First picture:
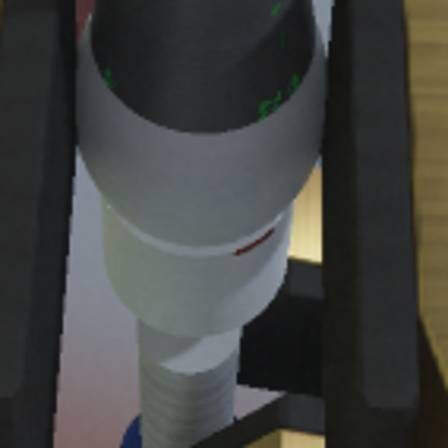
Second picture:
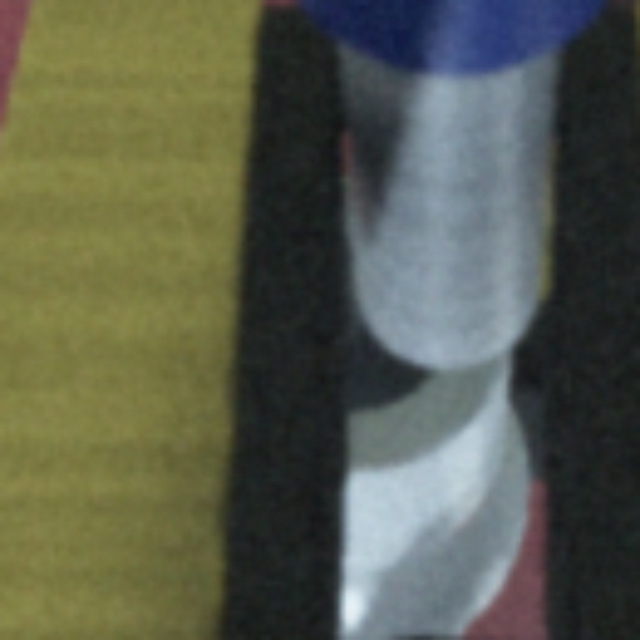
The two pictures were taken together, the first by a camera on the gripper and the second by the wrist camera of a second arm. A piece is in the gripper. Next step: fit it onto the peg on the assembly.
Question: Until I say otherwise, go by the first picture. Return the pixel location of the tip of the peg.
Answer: (189,323)

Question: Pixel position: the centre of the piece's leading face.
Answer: (196,251)

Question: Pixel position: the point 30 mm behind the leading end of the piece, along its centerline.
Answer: (203,38)

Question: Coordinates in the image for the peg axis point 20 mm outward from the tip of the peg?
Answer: (192,204)

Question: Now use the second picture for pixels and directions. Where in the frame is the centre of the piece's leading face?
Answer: (354,321)

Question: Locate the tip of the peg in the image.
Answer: (448,280)

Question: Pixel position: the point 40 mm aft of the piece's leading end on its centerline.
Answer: (372,590)

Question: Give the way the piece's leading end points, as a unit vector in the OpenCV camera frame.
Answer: [0.07, -0.31, -0.95]

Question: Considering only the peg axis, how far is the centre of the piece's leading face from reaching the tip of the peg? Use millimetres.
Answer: 4 mm

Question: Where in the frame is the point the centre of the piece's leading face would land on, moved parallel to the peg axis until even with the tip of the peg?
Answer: (352,286)

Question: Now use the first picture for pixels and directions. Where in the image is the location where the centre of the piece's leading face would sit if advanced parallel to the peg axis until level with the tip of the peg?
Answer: (195,273)

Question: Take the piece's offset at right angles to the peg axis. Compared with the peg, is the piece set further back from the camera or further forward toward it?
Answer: Further back

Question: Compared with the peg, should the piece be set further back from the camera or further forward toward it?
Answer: Further forward

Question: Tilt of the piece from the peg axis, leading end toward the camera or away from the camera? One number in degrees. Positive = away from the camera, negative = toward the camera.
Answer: 0

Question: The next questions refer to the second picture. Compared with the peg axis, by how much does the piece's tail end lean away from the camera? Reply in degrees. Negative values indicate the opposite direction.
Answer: 0
